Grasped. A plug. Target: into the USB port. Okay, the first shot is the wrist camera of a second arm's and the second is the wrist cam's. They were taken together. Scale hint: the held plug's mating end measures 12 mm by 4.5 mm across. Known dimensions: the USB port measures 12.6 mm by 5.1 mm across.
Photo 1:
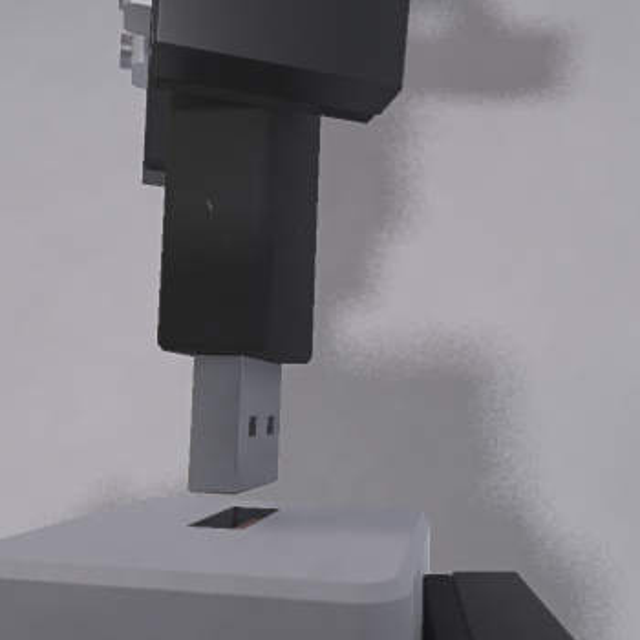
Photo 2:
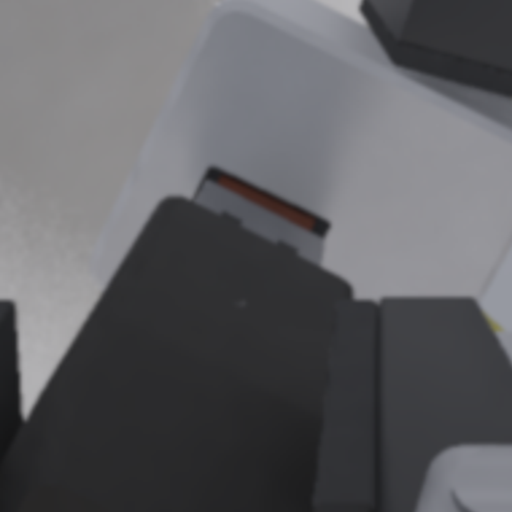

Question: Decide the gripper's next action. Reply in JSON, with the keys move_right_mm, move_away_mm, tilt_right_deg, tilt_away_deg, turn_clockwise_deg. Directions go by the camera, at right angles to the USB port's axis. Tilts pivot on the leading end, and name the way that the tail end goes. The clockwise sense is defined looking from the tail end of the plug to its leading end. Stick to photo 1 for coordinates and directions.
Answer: {"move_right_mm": 0.2, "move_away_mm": 0.0, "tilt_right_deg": 0, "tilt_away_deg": 0, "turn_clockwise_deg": -2}
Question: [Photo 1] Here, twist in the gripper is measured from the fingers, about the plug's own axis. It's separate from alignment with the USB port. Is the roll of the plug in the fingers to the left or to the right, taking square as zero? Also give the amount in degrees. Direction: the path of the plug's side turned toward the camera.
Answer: Left, 28.7°
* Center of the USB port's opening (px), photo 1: (237, 516)
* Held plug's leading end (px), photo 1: (236, 486)
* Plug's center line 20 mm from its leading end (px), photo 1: (245, 273)
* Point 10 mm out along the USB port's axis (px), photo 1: (242, 408)
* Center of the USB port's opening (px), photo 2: (260, 216)
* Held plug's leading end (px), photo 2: (255, 230)
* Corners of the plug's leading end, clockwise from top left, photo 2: (206, 178), (326, 240), (303, 281), (183, 220)
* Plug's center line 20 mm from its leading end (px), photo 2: (219, 338)
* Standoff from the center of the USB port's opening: 2.8 mm
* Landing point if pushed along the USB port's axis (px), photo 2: (259, 218)
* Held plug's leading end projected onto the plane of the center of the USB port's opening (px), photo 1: (234, 516)
